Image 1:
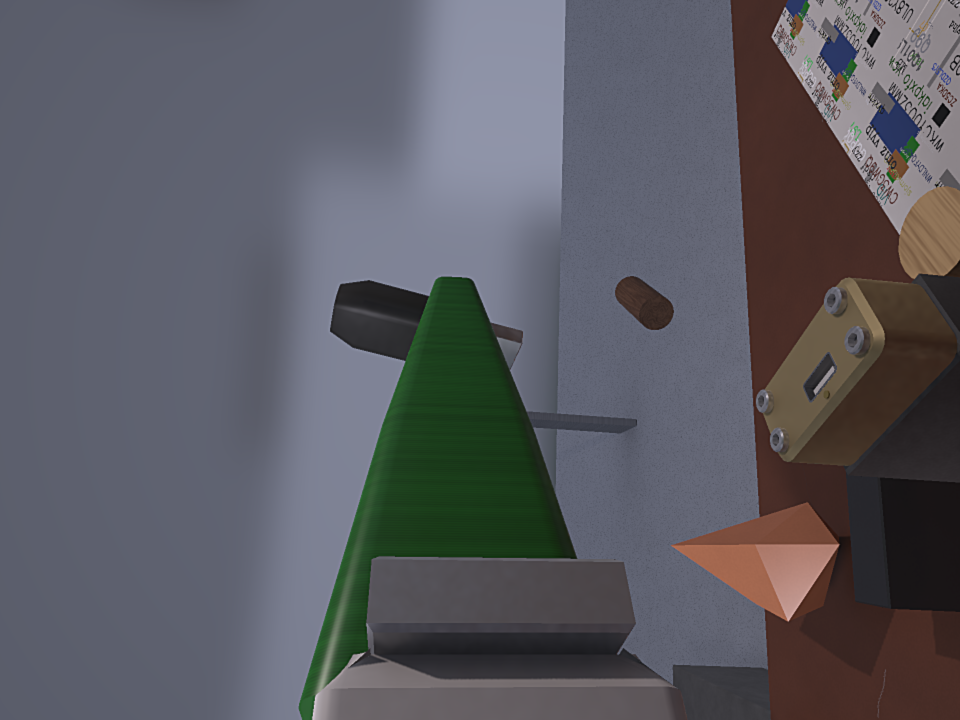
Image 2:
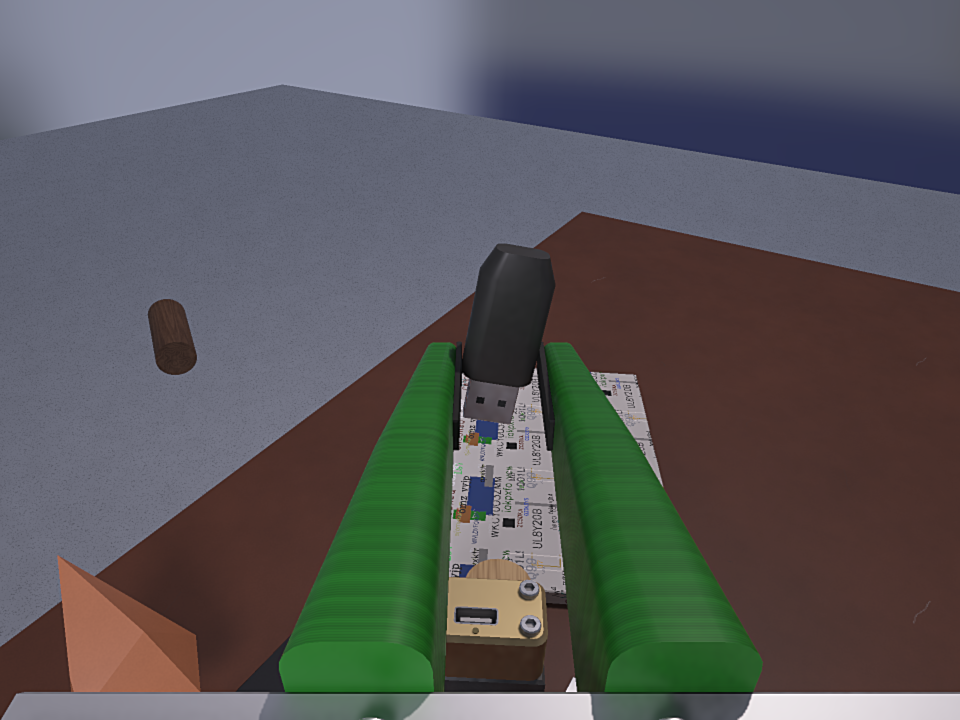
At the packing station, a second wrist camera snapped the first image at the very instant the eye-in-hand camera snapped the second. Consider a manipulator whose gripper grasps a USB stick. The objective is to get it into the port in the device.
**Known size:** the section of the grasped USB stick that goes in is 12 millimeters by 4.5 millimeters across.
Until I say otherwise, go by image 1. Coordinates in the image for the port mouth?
(819, 377)

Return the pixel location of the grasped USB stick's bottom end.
(515, 354)

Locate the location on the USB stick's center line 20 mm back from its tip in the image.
(433, 333)

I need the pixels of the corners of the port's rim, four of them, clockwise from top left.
(828, 352), (836, 368), (810, 401), (803, 386)

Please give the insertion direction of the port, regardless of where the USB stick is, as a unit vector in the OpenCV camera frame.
[0.99, 0.08, 0.10]

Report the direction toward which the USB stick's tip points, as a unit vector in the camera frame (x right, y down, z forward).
[0.96, 0.24, 0.14]

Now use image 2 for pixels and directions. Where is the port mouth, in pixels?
(476, 615)

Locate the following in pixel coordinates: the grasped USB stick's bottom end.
(486, 416)

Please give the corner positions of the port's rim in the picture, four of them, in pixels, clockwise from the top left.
(456, 607), (496, 609), (496, 624), (455, 622)

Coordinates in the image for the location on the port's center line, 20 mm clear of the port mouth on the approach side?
(478, 572)

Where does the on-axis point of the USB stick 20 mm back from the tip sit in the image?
(502, 345)

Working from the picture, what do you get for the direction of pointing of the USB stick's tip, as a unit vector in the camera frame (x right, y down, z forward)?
[-0.18, 0.88, 0.44]

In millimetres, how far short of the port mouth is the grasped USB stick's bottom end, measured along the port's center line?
77 mm

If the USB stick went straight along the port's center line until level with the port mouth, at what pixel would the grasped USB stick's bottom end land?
(476, 616)

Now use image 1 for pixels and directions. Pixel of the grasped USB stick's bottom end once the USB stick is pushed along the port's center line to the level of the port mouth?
(820, 378)

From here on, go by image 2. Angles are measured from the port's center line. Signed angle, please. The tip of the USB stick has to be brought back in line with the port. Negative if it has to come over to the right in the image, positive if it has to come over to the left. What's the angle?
-8°

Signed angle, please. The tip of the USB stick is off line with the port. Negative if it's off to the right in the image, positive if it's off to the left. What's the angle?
8°

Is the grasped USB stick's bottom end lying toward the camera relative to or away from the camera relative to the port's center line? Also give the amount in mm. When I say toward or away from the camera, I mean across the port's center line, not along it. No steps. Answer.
0 mm

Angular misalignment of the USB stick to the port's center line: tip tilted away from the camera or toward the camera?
Toward

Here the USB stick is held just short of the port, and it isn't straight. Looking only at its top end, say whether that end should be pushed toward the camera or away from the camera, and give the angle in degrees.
Toward the camera, 6°
